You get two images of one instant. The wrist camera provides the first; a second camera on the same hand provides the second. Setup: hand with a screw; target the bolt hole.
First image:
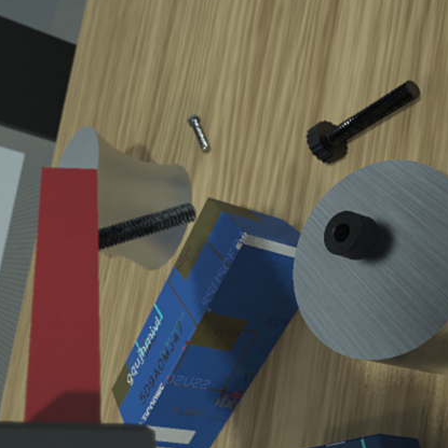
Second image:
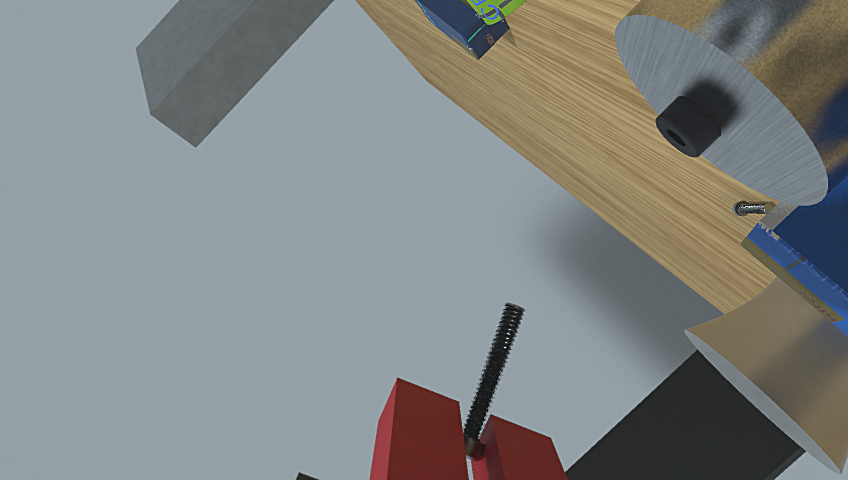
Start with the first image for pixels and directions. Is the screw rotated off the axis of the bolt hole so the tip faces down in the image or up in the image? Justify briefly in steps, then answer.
Tip at (191, 211)
10 mm back along its center line: (144, 225)
If it were straight, that would be at (146, 198)
The difference has a component of 26.5 px down in the image
At about 5.39 px/mm, that's 26.5 / 5.39 = 4.9 mm
Its rear end leans asin(4.9 / 10) = 29° that way, so its tip points up in the image
=> up

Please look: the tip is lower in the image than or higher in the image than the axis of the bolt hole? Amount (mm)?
lower, 4.6 mm

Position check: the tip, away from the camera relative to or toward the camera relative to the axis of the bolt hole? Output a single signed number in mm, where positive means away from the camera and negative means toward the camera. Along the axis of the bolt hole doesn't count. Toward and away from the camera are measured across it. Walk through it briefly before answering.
The first image: tip at (191, 211), bolt hole at (340, 232)
The second image: tip at (515, 306), bolt hole at (675, 138)
Let g be the gap along the axis, d the offset away from the first image's camera, and s the offset downward in the first image
s ≈ 4.6 mm
In the first image it looks 25.6 mm out along the axis: 0.7 g + 0.71 d - 0.02 s = 25.6
In the second image it looks 38.9 mm out along the axis: 0.96 g + 0.24 d - 0.12 s = 38.9
Solving: g = 42.5 mm, d = -5.7 mm
=> -5.7

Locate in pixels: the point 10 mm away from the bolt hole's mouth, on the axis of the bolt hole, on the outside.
(307, 222)

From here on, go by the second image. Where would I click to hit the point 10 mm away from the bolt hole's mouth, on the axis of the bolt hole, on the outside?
(635, 177)

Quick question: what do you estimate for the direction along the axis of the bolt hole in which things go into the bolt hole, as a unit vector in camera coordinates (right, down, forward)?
[0.70, -0.70, -0.09]

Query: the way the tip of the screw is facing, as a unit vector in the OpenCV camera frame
[0.36, -0.91, 0.22]

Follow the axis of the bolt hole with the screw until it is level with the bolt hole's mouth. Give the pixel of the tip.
(690, 136)

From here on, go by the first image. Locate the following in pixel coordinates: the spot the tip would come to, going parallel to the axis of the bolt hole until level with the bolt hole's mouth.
(353, 257)
